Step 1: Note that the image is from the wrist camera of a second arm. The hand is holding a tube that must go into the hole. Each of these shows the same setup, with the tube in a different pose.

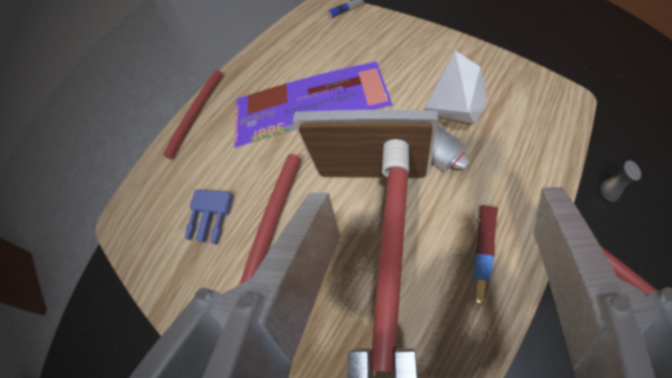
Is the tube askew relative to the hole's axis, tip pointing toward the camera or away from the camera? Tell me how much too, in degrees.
away, 3 degrees
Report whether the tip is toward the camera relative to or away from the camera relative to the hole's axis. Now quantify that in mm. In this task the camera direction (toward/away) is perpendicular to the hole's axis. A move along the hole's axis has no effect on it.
toward, 0.7 mm
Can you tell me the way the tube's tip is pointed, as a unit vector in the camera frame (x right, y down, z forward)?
[0.06, -0.87, 0.50]

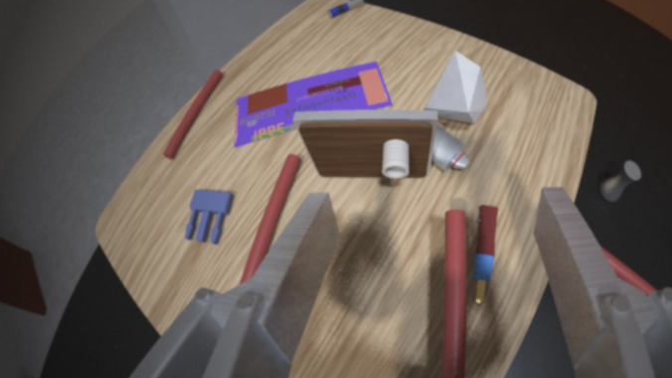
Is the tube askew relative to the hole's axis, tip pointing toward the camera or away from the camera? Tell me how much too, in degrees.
0 degrees
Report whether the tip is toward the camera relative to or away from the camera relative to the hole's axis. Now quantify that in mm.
away, 3.6 mm
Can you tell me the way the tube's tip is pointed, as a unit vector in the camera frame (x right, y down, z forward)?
[0.04, -0.89, 0.45]

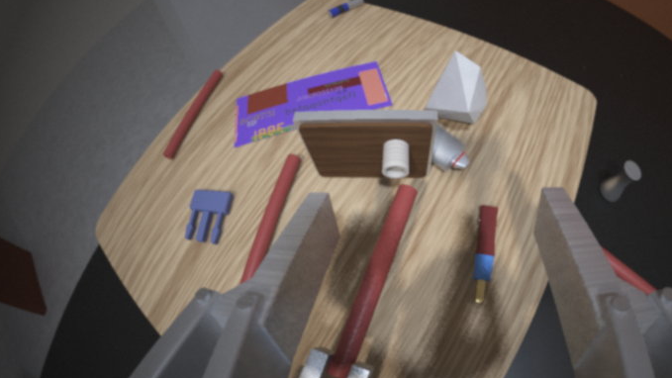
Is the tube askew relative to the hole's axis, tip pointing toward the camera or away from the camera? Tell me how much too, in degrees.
away, 1 degree
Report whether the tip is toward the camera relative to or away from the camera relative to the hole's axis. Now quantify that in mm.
away, 0.5 mm
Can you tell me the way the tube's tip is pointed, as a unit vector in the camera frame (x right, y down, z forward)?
[0.32, -0.84, 0.44]

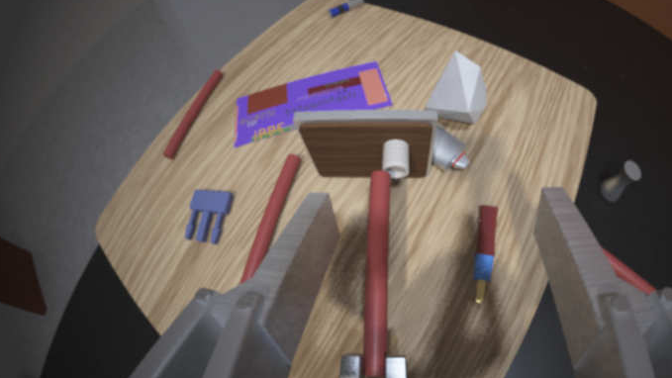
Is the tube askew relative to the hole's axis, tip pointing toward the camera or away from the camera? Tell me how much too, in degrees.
0 degrees
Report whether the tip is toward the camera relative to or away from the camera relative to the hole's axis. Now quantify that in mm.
toward, 1.7 mm
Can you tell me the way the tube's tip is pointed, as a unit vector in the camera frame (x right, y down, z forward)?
[0.00, -0.89, 0.45]

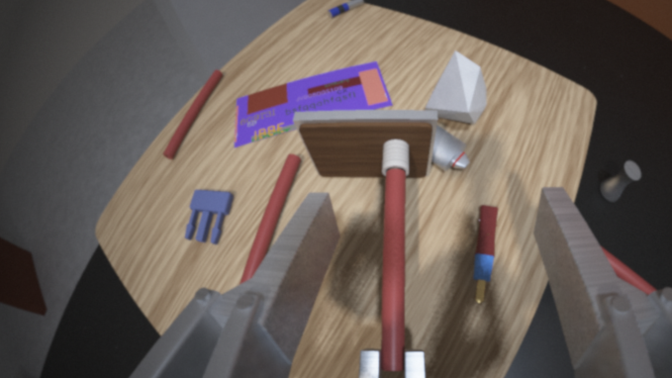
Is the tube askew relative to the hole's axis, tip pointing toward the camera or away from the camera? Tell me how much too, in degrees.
0 degrees
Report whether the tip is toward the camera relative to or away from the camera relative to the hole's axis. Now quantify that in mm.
away, 0.2 mm
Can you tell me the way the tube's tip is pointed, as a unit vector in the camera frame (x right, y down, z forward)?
[0.00, -0.90, 0.45]
